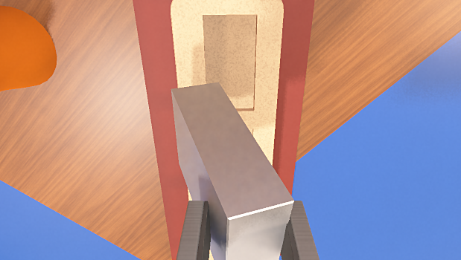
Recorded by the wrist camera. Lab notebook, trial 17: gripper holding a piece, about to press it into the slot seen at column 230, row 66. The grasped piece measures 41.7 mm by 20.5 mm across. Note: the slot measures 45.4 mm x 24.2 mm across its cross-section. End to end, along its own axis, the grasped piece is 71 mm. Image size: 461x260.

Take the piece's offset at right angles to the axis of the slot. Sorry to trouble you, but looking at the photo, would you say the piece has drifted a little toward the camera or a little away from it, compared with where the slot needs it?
away
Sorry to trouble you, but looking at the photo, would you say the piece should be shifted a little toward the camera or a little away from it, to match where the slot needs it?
toward
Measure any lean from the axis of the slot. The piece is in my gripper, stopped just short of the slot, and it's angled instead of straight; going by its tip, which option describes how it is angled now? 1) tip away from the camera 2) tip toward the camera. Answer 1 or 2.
2
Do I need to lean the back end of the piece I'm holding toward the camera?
Yes.
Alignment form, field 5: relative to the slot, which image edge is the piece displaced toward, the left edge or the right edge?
Left edge
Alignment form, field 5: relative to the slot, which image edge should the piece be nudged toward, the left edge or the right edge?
Right edge
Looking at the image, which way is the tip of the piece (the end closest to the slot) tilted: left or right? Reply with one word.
left
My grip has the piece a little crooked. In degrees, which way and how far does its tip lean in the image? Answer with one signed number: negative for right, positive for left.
17°
